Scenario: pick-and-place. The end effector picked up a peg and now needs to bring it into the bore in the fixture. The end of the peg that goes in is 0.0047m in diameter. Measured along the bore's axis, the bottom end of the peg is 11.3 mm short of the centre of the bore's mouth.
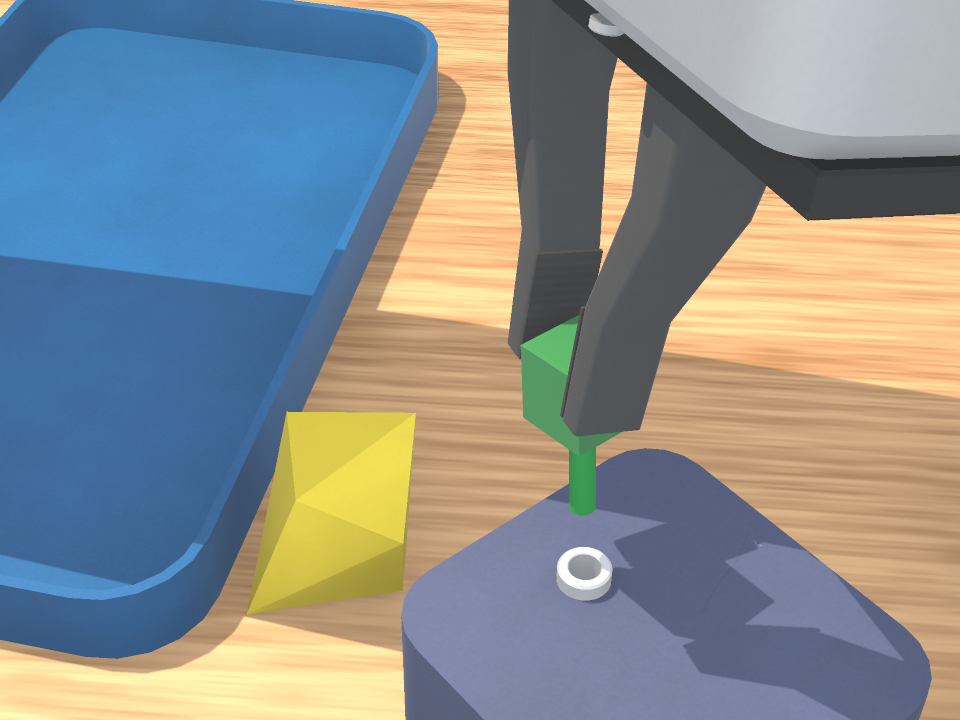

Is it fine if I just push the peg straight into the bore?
No. Tilt the peg's top 4 degrees right and 6 degrees to the near side, pivoting on its leading end. Shift the peg 1 mm right and 4 mm to the near side. Then guide it straight in.

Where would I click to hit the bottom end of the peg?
x=582, y=508

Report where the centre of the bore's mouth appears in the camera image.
x=584, y=566

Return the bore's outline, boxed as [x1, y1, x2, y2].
[568, 553, 601, 579]

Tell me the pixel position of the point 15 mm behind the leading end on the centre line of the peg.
x=582, y=442

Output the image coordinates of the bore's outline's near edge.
x=583, y=579

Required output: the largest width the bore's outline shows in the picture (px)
33 px

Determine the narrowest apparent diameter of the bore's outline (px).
25 px

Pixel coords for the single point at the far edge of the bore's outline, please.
x=585, y=553

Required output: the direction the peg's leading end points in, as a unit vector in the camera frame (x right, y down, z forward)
[0.04, 0.81, 0.58]

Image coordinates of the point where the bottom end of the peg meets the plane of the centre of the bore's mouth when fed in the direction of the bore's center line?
x=579, y=550

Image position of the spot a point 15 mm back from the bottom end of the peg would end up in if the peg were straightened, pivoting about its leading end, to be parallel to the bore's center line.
x=587, y=449
